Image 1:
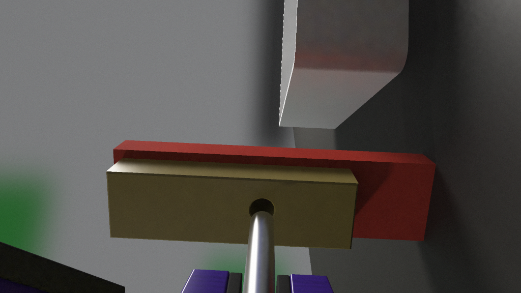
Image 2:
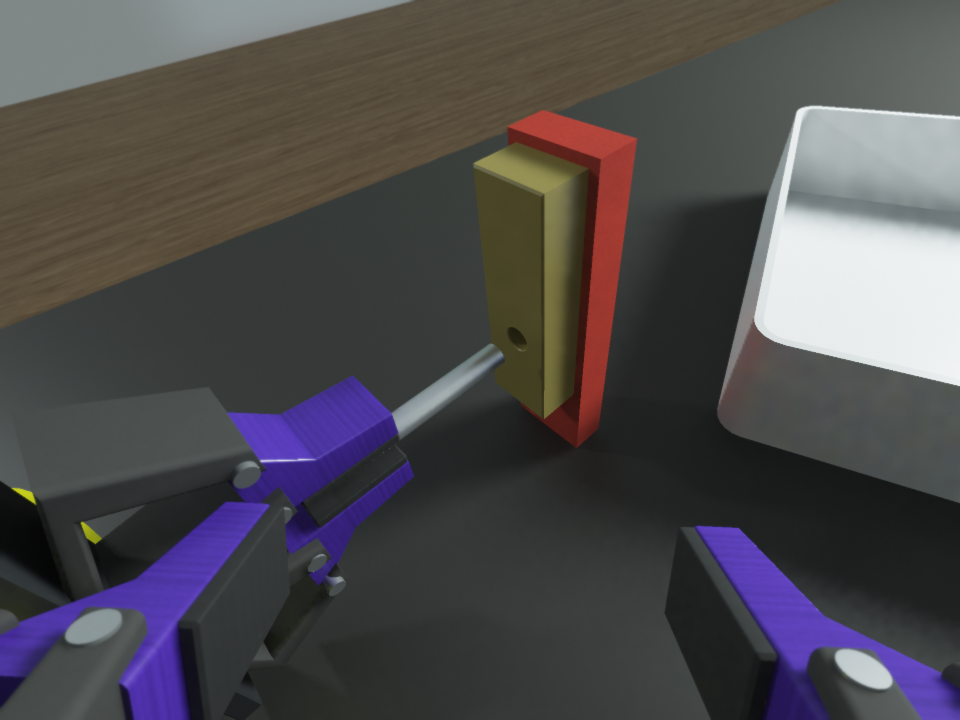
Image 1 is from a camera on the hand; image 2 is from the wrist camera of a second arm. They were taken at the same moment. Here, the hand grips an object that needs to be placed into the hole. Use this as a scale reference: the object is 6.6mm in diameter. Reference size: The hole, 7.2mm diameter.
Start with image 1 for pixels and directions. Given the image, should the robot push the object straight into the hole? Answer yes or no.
Yes. It's lined up and straight, so push it straight in.
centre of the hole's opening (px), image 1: x=262, y=210
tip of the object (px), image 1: x=262, y=222
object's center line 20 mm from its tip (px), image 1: x=260, y=260
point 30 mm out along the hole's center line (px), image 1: x=259, y=264
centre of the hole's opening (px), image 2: x=517, y=339
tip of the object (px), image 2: x=496, y=354
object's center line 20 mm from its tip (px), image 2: x=438, y=395
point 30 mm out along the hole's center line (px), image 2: x=431, y=401
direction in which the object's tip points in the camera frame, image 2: [0.74, -0.53, 0.41]
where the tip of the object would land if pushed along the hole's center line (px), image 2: x=516, y=339
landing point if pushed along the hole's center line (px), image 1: x=262, y=210
